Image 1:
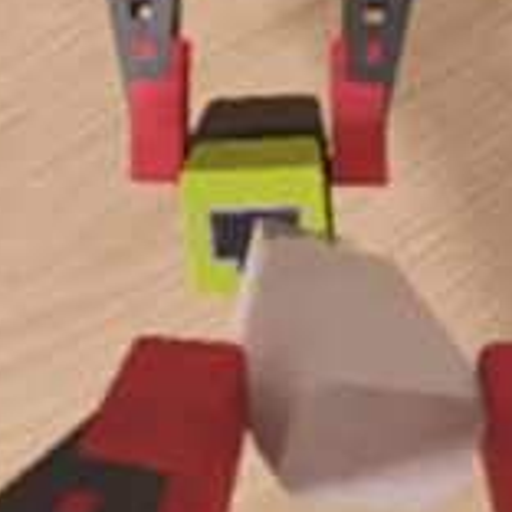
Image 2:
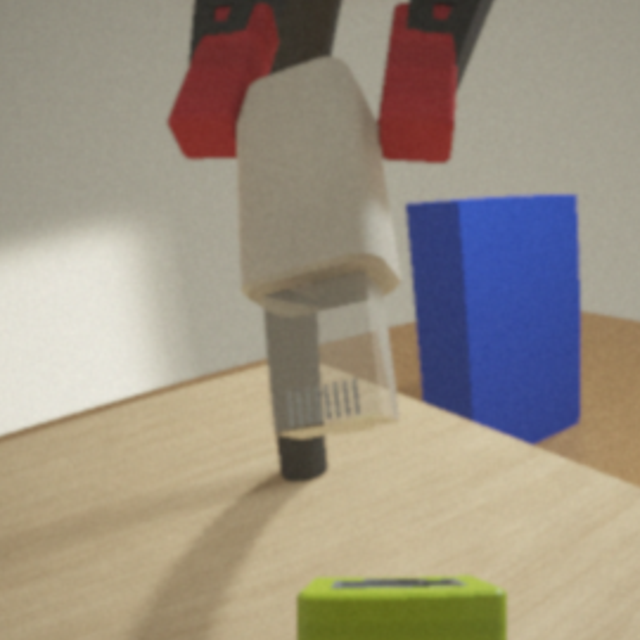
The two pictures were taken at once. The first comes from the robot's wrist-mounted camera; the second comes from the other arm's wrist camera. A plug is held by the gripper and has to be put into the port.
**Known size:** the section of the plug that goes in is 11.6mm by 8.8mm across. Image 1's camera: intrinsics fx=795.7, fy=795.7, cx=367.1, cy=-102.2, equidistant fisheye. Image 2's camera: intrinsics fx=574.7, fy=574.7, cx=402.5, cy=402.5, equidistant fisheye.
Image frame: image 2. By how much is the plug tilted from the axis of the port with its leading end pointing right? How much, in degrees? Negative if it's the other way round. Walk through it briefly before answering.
Leading end at (337, 428)
30 mm back along its center line: (311, 176)
If it were straight, that would be at (343, 180)
The difference has a component of 31.1 px left
At about 8.38 px/mm, that's 31.1 / 8.38 = 3.7 mm
Its tail end leans asin(3.7 / 30) = 7° that way, so its leading end points right
Answer: 7
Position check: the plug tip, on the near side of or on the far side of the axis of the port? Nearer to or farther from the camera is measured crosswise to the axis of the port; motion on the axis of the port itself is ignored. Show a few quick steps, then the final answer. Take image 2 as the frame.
Image 2: leading end at (337, 428), port at (397, 583)
Image 1: leading end at (298, 252), port at (255, 234)
Let g be the gap along the axis, d the offset away from image 2's camera, and s the offset to the right in image 2
s ≈ -6.1 mm
In image 2 it looks 15.7 mm out along the axis: 1.0 g + 0.09 d = 15.7
In image 1 it looks 1.5 mm out along the axis: 0.37 g + 0.91 d + 0.18 s = 1.5
Solving: g = 16.0 mm, d = -3.7 mm
Answer: near side
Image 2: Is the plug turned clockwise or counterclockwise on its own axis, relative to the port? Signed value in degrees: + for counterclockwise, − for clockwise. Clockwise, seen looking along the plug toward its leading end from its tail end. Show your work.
Across its leading end, its midline runs from (287, 436) to (391, 419)
Matched to the port, that would run from (281, 435) to (393, 421)
So it's rolled about 19° clockwise
Answer: -19
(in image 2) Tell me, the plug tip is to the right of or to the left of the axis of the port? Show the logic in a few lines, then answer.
Leading end at (337, 428), port at (397, 583)
Gap along the axis ≈ 16.2 mm
Pushed straight in, it lands at (338, 587)
Its miss has a component of 59.6 px left
Scale that way ≈ 9.74 px/mm
Offset = 59.6 / 9.74 = 6.1 mm
Answer: left
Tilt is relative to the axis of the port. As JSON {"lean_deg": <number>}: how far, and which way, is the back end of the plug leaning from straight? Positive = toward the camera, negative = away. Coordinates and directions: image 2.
{"lean_deg": 2}
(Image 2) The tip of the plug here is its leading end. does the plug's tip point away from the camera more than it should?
yes
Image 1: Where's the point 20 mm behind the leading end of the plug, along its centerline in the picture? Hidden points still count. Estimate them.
(326, 319)
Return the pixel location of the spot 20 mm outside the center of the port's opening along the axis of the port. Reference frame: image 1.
(248, 295)
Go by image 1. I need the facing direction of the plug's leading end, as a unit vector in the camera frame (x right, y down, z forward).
[-0.21, 0.10, 0.97]
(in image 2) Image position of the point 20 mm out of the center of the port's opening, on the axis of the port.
(395, 400)
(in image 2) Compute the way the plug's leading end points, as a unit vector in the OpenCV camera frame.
[0.13, 0.98, -0.17]
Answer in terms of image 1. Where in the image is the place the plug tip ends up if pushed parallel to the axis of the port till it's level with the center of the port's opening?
(297, 207)
